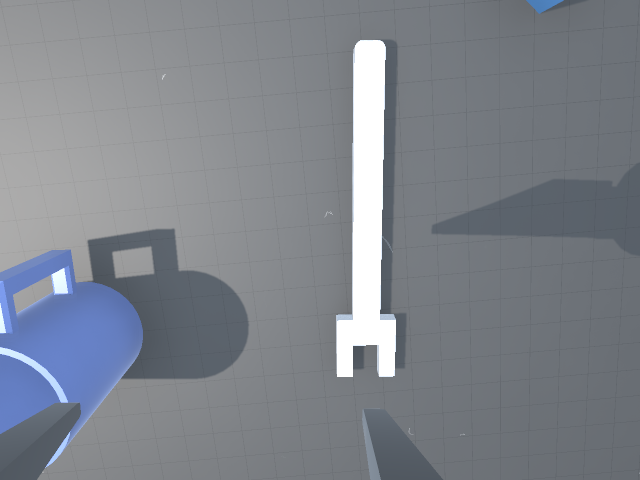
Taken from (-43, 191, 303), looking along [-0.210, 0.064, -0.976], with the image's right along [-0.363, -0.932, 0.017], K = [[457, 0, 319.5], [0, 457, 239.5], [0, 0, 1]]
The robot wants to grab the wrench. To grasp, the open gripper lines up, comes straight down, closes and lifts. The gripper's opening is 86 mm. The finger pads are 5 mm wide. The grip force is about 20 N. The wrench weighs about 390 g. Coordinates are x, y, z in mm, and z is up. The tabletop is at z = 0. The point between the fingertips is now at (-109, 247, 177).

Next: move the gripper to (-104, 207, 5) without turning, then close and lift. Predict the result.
It's held firmly, and lifts cleanly.
